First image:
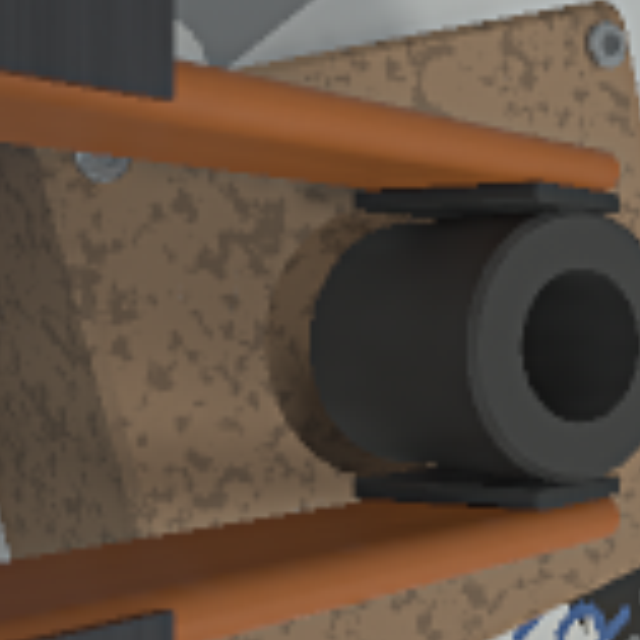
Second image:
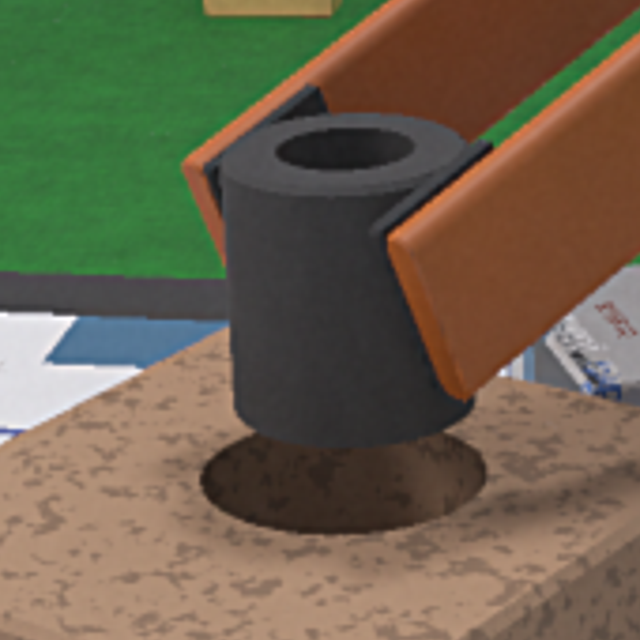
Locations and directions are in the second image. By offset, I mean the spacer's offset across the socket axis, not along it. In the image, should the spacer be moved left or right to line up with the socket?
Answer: Left
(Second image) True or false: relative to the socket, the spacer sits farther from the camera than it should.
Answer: True
